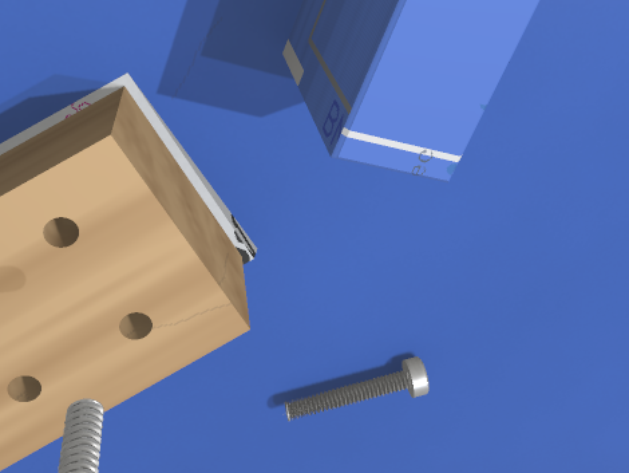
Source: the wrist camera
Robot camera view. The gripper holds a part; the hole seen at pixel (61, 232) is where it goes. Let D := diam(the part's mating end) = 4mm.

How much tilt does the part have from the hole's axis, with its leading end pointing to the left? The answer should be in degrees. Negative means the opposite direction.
4
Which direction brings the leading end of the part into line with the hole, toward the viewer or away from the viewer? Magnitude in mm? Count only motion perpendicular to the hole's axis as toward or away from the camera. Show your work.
Leading end at (85, 410), hole at (61, 232)
Gap along the axis ≈ 23.3 mm
Pushed straight in, it lands at (109, 285)
Its miss has a component of 44.7 px away from the viewer
Scale that way ≈ 6.48 px/mm
Offset = 44.7 / 6.48 = 6.9 mm
Final answer: 6.9 mm toward
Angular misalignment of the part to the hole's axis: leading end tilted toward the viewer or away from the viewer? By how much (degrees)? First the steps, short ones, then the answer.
If it were straight, the part would be seen about 43° from end-on
It's seen about 50° from end-on
Its tail end leans 50 - 43 = 7° away from the viewer, so its leading end points toward the viewer
Final answer: 7° toward
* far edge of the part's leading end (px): (81, 422)
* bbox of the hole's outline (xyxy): [43, 217, 79, 247]
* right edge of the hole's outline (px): (78, 235)
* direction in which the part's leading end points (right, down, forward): [-0.21, -0.42, 0.88]
